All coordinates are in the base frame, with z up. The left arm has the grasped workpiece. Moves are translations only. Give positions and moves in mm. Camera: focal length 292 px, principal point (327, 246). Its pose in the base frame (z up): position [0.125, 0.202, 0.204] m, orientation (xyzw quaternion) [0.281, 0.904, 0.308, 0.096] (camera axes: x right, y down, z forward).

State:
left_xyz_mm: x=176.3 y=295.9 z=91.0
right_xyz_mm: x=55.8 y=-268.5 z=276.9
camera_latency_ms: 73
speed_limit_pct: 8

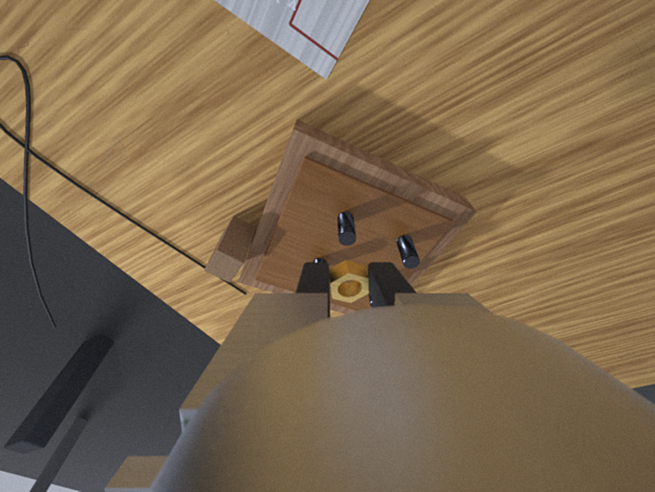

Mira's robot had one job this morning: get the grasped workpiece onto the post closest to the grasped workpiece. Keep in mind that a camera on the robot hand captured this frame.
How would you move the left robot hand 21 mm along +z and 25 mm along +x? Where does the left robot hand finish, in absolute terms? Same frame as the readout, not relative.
x=201.3 y=295.9 z=112.0
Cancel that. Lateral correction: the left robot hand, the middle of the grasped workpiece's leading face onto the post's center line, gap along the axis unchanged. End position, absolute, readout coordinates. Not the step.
x=176.3 y=300.0 z=91.0
